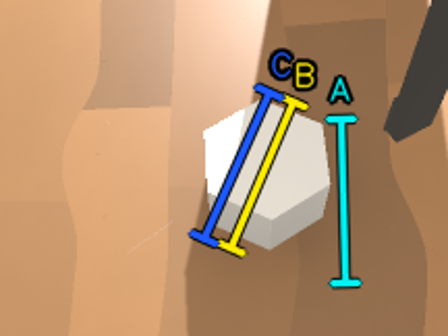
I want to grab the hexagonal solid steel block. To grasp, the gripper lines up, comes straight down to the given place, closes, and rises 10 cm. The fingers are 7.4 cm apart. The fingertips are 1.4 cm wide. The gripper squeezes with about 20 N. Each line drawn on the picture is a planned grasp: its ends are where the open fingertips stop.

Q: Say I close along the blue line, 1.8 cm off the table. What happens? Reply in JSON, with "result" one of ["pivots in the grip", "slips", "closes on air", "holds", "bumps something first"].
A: {"result": "holds"}
